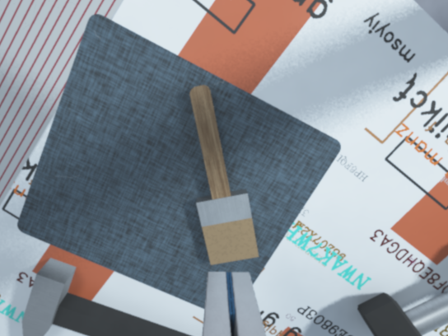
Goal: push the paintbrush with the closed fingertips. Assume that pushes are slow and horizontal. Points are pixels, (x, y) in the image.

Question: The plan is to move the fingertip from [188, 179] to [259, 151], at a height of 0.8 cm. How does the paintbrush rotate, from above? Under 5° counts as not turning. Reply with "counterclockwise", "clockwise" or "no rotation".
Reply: clockwise
